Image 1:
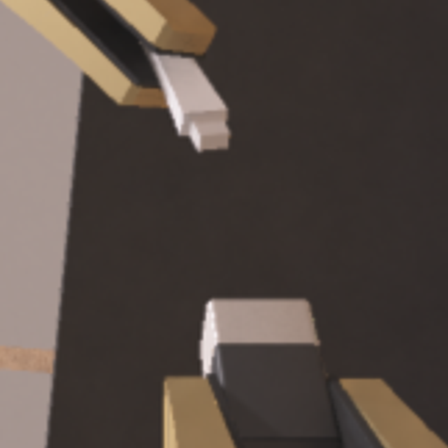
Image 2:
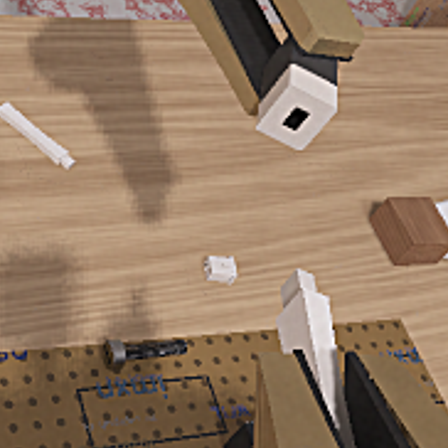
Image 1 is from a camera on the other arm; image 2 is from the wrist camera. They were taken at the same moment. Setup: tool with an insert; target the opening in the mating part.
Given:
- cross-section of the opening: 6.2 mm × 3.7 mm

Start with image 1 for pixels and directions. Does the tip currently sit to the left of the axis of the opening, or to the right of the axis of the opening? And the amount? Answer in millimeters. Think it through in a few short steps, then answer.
Tip at (214, 142), opening at (253, 327)
Gap along the axis ≈ 47.6 mm
Pushed straight in, it lands at (248, 336)
Its miss has a component of 6.8 px to the left
Scale that way ≈ 6.63 px/mm
Offset = 6.8 / 6.63 = 1.0 mm
=> 1.0 mm left
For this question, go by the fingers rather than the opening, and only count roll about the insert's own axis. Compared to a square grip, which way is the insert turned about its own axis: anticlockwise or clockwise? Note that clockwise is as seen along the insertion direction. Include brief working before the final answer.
Across its tip, its midline runs from (199, 143) to (229, 140)
Square in the fingers, that would run from (201, 137) to (226, 146)
So it's rolled about 26° clockwise
=> clockwise
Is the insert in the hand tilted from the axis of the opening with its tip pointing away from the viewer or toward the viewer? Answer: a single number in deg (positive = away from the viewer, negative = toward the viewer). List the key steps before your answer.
Tip at (214, 142)
30 mm back along its center line: (174, 66)
If it were straight, that would be at (198, 53)
The difference has a component of 6.5 px away from the viewer
At about 3.8 px/mm, that's 6.5 / 3.8 = 1.7 mm
Its back end leans asin(1.7 / 30) = 3° that way, so its tip points toward the viewer
=> -3
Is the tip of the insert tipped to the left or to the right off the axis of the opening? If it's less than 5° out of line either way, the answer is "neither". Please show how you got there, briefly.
Tip at (214, 142)
30 mm back along its center line: (174, 66)
If it were straight, that would be at (198, 53)
The difference has a component of 26.0 px to the left
At about 4.72 px/mm, that's 26.0 / 4.72 = 5.5 mm
Its back end leans asin(5.5 / 30) = 11° that way, so its tip points to the right
=> right
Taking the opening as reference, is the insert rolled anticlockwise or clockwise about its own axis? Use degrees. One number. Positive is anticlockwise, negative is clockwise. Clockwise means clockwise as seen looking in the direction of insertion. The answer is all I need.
0
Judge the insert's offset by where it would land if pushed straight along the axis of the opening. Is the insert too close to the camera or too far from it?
Too far
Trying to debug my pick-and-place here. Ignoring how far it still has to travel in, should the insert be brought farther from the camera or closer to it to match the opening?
Closer
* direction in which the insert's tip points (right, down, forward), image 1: [0.15, 0.58, -0.80]
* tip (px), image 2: (296, 280)
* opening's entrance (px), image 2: (295, 118)
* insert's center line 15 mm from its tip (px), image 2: (307, 341)
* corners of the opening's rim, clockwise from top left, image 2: (296, 106), (310, 113), (295, 131), (281, 124)
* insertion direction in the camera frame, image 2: [0.20, -0.66, 0.72]
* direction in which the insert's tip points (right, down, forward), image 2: [0.04, -0.59, 0.81]
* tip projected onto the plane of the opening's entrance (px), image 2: (305, 121)
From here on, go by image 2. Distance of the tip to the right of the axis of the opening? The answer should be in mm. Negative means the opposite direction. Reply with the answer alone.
2.2
